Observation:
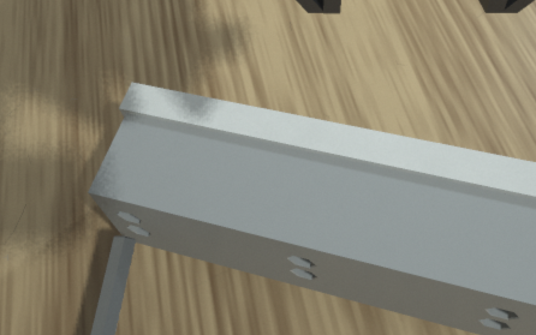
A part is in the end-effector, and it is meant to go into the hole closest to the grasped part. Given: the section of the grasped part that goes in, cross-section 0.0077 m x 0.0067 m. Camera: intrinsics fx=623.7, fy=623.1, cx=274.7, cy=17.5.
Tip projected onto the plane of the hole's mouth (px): (133, 218)
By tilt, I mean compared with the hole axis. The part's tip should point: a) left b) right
b
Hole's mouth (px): (129, 217)
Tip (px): (125, 238)
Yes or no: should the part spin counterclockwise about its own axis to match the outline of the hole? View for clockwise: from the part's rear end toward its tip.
No
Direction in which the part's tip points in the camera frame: [0.11, -0.85, 0.51]
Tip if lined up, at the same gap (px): (121, 236)
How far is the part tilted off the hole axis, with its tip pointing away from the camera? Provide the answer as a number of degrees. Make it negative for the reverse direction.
-4
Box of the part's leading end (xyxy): [115, 235, 134, 240]
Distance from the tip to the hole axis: 1 mm
